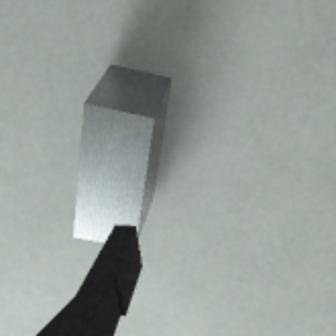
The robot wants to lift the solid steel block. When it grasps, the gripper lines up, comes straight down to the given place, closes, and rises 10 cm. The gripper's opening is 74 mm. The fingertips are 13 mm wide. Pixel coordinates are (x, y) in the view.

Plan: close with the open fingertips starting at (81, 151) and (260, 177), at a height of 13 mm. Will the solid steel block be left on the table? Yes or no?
No
